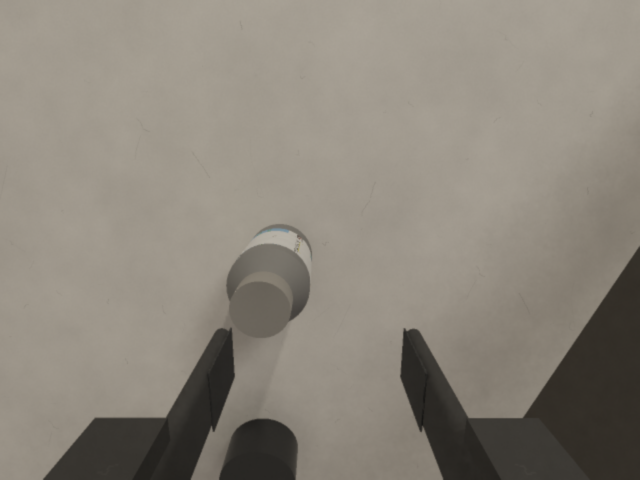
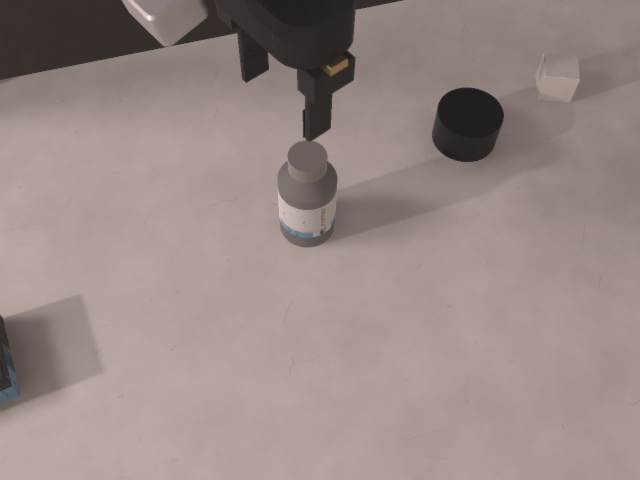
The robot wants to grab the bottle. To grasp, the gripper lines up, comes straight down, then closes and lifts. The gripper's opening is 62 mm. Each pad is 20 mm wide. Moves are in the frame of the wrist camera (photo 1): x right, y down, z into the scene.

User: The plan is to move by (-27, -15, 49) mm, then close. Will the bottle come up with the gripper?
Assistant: Yes

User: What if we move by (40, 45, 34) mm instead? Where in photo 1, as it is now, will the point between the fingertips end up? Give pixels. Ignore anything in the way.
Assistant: (403, 425)

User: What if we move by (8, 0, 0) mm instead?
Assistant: (339, 352)

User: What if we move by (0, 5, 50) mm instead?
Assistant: (318, 331)
